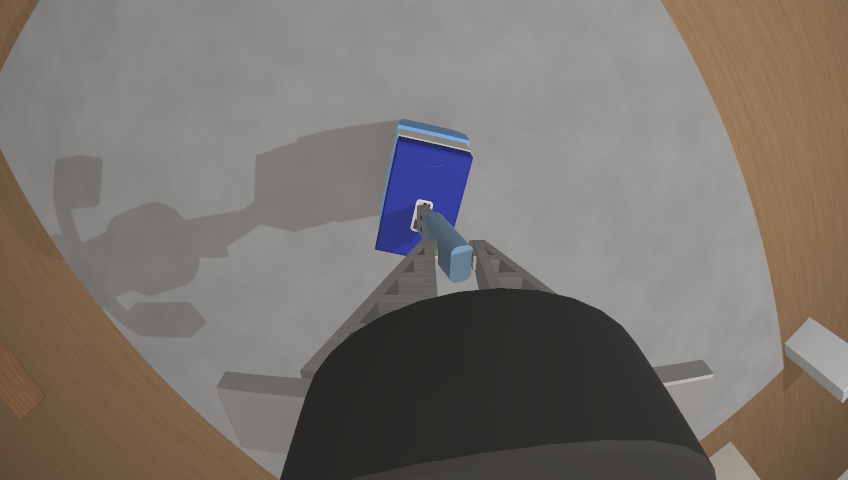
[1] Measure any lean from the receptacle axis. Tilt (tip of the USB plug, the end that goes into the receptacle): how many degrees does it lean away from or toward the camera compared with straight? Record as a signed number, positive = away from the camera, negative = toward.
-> -5°
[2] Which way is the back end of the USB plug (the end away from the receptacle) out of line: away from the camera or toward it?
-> Away from the camera
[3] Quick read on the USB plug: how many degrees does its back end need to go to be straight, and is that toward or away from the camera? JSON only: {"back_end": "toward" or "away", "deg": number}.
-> {"back_end": "toward", "deg": 5}
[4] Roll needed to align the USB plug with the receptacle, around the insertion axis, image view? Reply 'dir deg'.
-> cw 13
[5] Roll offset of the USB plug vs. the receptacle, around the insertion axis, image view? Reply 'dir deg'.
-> ccw 13
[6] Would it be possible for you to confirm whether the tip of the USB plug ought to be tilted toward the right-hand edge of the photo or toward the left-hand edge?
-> It ought to be tilted toward the right-hand edge.
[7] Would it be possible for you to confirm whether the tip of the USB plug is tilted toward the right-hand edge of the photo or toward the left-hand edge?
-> It is tilted toward the left-hand edge.
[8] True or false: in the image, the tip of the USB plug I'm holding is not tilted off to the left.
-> False
